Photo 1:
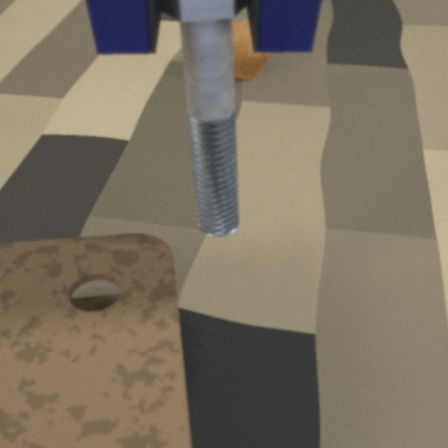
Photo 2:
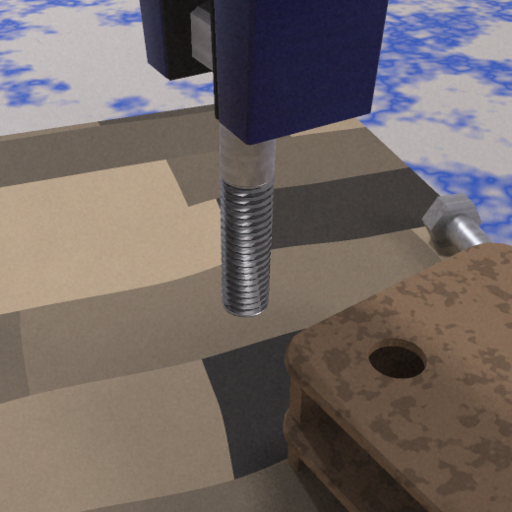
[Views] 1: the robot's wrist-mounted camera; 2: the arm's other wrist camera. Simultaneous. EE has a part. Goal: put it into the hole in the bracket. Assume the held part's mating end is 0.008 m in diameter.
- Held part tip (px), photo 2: [245, 302]
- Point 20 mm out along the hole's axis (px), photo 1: [78, 199]
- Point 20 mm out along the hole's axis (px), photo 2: [414, 252]
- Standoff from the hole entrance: 1.9 mm
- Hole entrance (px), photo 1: [95, 292]
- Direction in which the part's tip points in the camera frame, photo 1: [0.06, 0.78, 0.62]
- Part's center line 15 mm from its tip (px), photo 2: [246, 229]

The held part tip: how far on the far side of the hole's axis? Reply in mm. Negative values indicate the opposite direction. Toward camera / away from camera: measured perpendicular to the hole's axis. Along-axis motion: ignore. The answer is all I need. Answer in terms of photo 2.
+8.4
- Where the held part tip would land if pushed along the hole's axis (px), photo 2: [245, 311]
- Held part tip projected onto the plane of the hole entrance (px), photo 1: [218, 232]
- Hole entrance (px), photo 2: [397, 357]

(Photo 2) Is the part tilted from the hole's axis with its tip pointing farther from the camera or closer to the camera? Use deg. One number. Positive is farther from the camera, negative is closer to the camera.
+2

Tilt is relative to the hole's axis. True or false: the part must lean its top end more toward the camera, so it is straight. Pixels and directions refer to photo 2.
False

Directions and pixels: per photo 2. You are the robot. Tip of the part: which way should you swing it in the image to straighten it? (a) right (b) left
a

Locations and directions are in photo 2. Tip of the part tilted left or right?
Left
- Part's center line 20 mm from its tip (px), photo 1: [212, 134]
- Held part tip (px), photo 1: [218, 224]

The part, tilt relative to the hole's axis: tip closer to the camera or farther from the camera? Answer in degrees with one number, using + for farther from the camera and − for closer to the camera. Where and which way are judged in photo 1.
0

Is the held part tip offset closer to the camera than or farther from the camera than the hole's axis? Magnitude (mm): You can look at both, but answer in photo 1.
12.7 mm farther
